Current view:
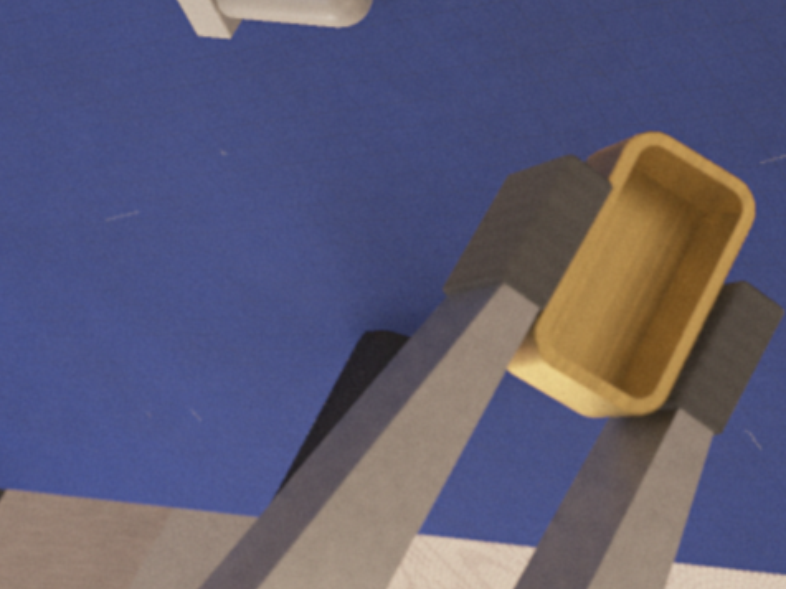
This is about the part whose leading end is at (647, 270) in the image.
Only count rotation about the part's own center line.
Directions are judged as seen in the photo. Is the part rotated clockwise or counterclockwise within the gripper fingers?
Counterclockwise
